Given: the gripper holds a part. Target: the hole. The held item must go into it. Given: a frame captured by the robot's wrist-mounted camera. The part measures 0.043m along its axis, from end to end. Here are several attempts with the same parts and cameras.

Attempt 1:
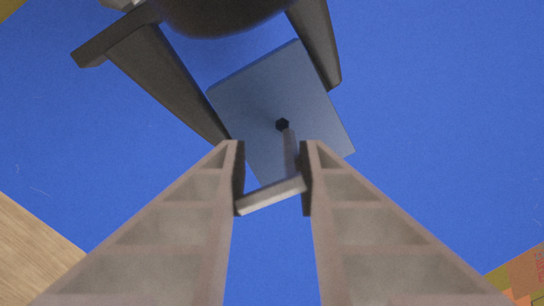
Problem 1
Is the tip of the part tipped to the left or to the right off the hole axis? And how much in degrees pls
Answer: 3° right

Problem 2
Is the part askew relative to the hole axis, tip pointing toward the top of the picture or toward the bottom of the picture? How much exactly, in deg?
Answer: 2° up

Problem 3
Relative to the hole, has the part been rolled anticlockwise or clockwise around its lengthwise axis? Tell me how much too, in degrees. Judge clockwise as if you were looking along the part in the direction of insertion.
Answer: 5° clockwise

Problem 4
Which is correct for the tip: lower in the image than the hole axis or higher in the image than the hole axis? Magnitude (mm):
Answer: 2 mm lower

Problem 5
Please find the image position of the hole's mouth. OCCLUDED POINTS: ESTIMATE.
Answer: [282, 124]

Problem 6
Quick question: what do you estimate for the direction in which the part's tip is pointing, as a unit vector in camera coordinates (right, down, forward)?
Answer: [0.00, -0.33, 0.94]

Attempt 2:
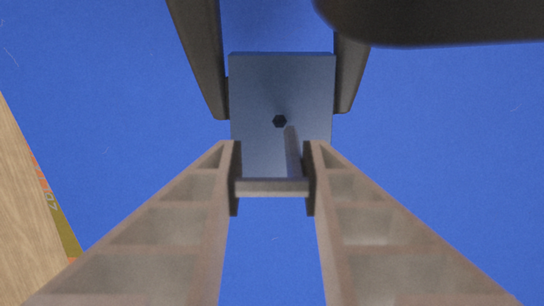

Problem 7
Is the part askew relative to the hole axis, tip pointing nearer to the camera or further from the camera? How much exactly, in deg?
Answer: 2° nearer

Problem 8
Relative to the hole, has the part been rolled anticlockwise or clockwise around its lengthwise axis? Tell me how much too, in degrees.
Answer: 0°

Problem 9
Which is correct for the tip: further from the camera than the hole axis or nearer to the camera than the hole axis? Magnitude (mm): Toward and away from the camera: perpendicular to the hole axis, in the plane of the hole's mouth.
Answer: 2 mm further

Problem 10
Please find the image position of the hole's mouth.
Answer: [279, 121]

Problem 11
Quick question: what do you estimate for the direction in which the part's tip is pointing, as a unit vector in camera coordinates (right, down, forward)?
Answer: [0.00, -0.37, 0.93]

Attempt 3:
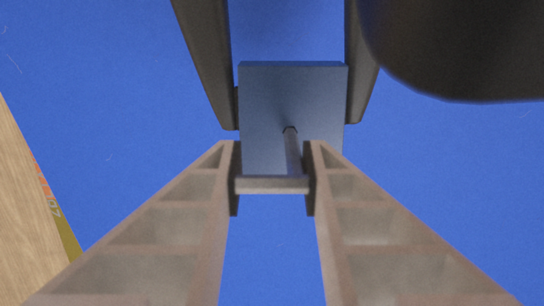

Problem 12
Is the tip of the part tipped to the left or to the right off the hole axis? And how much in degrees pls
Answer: 0°

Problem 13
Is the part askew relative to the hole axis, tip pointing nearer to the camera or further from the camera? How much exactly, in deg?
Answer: 0°

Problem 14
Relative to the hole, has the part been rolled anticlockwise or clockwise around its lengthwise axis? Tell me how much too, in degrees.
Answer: 0°

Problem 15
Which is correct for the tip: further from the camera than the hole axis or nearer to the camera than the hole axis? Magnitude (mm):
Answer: 0 mm

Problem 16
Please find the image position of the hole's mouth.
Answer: [290, 132]

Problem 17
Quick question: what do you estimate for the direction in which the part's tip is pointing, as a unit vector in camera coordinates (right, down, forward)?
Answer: [0.00, -0.33, 0.94]

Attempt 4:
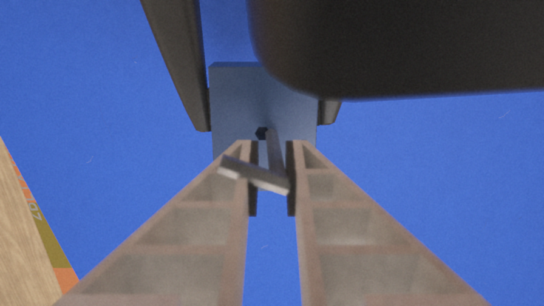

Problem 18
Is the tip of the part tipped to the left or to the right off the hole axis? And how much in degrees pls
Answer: 2° left

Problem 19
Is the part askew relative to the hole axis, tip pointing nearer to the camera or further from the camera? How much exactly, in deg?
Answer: 0°

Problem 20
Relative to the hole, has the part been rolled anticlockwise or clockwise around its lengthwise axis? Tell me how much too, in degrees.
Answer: 21° clockwise

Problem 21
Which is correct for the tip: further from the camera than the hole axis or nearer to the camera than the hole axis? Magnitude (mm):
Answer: 0 mm

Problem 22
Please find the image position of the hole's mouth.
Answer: [262, 133]

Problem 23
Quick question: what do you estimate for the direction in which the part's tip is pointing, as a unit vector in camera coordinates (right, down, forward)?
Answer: [-0.04, -0.32, 0.95]

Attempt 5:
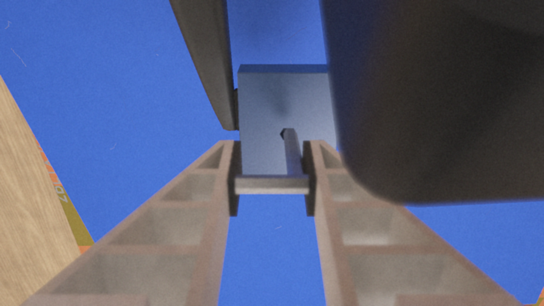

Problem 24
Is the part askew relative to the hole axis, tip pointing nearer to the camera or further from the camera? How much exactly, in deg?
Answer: 4° further

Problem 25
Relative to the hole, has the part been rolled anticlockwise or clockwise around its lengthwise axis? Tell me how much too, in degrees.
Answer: 0°

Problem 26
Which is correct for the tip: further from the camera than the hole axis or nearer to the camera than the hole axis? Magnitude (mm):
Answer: 3 mm nearer

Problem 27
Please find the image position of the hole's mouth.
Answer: [287, 134]

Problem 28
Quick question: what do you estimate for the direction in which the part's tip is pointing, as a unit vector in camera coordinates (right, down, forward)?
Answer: [0.00, -0.33, 0.94]

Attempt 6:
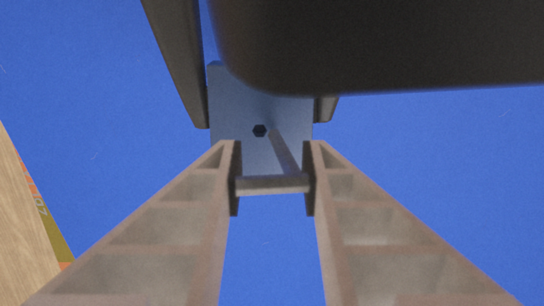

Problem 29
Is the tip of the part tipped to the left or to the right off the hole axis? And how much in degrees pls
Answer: 7° left

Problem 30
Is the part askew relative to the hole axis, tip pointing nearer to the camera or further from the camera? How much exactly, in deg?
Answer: 1° further

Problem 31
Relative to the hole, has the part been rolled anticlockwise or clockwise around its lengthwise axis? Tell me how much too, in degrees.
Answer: 0°

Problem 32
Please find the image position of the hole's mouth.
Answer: [259, 130]

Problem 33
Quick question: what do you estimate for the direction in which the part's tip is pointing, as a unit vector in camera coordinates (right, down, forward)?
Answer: [-0.13, -0.32, 0.94]

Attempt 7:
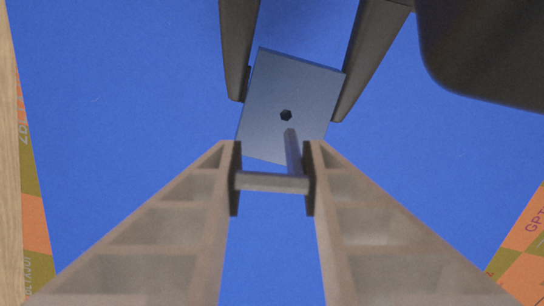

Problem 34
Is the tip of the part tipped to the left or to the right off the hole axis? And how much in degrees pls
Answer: 3° right

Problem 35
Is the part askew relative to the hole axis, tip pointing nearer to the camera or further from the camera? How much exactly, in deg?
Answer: 2° further

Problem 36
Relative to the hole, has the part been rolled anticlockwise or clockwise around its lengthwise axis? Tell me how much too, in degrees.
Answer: 11° anticlockwise

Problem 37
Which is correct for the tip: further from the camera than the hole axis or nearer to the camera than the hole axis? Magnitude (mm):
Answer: 1 mm nearer

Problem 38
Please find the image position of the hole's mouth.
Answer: [285, 115]

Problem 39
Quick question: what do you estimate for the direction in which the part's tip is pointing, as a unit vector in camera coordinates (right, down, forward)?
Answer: [0.00, -0.33, 0.94]

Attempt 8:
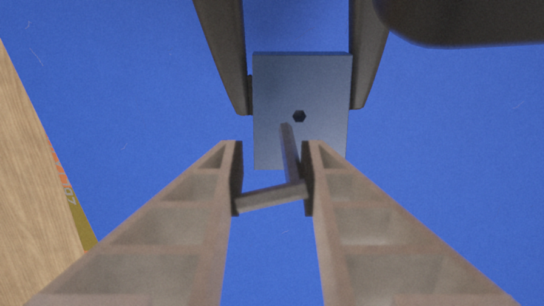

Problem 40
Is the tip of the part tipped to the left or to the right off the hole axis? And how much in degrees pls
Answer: 2° left

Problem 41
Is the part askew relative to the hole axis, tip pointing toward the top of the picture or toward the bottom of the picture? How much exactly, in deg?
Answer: 5° up

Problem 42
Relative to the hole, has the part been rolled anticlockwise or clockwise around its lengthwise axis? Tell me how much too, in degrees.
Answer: 14° anticlockwise

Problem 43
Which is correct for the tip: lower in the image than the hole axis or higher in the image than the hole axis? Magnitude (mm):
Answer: 0 mm

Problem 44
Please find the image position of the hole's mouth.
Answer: [299, 116]

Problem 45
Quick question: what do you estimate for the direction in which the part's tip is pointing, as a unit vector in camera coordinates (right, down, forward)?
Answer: [-0.04, -0.41, 0.91]
